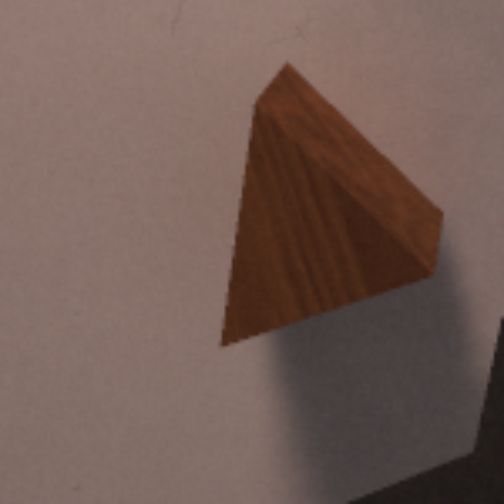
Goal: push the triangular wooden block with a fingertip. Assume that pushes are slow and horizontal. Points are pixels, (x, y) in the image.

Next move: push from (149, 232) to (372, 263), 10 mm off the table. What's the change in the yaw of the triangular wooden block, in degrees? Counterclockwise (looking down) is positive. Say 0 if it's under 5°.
64
